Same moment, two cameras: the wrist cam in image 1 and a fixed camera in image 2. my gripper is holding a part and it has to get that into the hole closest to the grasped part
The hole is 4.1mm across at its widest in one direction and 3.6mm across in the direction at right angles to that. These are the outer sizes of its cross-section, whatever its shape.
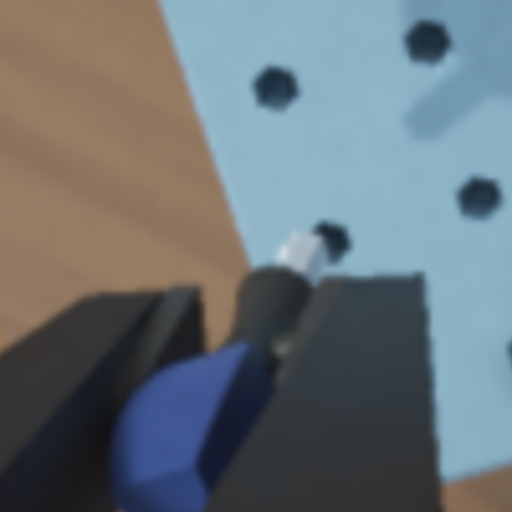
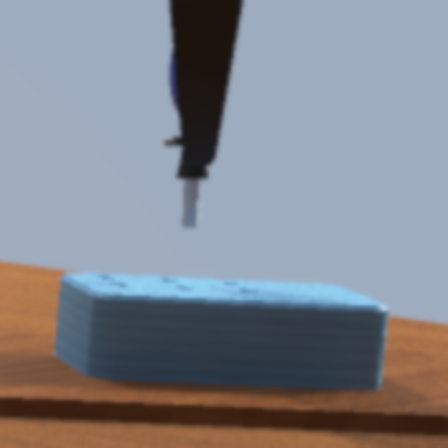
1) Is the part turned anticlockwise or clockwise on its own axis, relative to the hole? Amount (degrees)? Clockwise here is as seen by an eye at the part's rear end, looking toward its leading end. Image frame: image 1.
Hard to tell from this view: somewhere between 18° clockwise and 11° anticlockwise. A closer look or another angle would help.

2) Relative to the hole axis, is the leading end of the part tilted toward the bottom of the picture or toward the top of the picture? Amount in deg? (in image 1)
3° up

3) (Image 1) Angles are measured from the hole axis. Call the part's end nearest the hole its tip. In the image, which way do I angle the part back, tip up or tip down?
Tip down

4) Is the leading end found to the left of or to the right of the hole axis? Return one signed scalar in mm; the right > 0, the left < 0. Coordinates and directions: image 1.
+0.9

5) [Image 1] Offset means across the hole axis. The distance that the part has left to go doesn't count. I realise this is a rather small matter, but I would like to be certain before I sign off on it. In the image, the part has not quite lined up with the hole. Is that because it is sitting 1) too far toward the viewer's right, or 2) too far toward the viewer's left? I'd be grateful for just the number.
1

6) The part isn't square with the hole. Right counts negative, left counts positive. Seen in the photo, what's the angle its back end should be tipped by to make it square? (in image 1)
2°

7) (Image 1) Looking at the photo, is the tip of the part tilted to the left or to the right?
To the left.

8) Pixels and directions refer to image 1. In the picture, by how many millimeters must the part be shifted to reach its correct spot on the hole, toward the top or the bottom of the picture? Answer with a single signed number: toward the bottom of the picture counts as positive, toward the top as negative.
+3.6 mm

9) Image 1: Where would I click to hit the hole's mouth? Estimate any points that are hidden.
x=329, y=244

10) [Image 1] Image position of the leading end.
x=306, y=251

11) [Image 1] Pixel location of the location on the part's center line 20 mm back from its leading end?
x=249, y=370

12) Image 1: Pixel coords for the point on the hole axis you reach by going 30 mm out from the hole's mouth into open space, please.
x=230, y=398

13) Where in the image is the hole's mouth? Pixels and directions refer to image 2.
x=168, y=280

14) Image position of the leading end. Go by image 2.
x=190, y=226

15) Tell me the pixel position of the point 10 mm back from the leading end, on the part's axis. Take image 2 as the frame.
x=192, y=178

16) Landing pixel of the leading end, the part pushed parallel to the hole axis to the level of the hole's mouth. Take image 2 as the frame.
x=185, y=282

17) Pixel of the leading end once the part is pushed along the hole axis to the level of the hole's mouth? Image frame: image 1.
x=339, y=200
